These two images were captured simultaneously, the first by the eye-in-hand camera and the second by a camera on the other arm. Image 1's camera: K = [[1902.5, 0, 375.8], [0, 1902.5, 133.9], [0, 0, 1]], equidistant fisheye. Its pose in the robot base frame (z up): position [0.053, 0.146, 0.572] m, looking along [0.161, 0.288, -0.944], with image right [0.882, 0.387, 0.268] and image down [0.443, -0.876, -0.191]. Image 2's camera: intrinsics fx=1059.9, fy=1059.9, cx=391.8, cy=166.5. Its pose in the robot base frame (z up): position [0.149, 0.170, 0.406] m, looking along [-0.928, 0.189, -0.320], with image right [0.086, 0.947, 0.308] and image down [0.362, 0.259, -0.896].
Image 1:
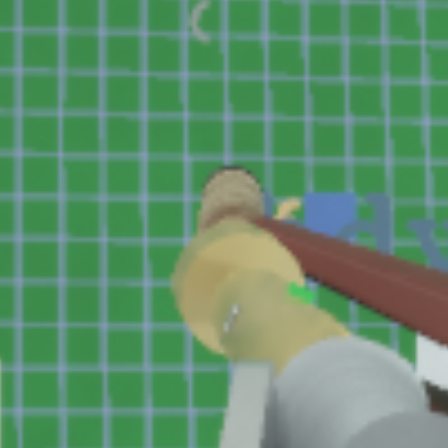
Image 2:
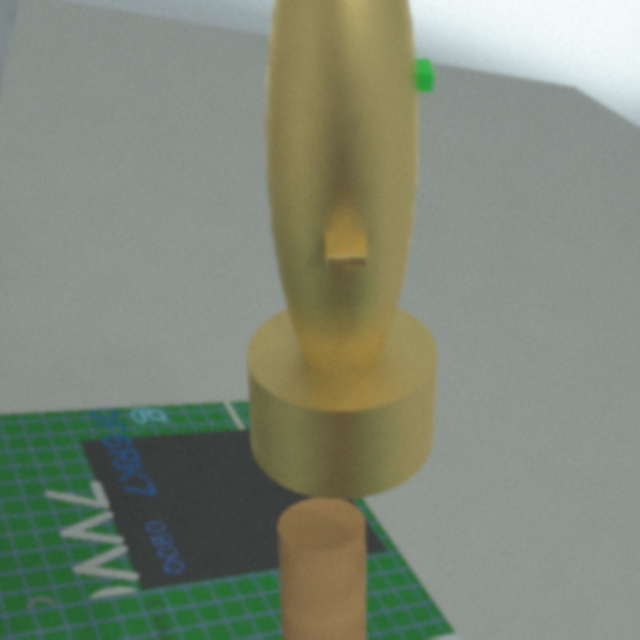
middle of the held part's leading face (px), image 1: (232, 281)
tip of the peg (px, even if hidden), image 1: (233, 291)
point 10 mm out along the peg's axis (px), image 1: (233, 303)
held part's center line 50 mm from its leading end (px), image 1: (314, 389)
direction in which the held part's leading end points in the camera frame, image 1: [-0.22, -0.12, 0.97]
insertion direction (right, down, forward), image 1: [-0.08, -0.05, 1.00]
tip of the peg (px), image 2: (321, 523)
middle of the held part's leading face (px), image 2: (342, 436)
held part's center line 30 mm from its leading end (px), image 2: (342, 69)
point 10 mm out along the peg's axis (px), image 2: (319, 409)
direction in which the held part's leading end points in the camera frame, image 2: [-0.02, 0.90, 0.44]
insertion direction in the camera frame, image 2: [0.00, 0.95, 0.30]
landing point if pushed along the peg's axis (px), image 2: (343, 514)
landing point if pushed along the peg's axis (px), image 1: (232, 274)
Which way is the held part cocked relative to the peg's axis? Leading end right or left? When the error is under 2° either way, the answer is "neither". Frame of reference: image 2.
neither
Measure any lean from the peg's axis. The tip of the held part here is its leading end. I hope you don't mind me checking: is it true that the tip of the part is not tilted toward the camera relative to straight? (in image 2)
Yes
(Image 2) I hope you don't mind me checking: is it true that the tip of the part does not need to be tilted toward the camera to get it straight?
No
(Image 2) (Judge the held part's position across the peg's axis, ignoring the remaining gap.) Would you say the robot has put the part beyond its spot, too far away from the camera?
Yes
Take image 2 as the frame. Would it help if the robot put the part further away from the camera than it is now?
No
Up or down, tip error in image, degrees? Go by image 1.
Up 4°
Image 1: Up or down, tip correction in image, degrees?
Down 4°
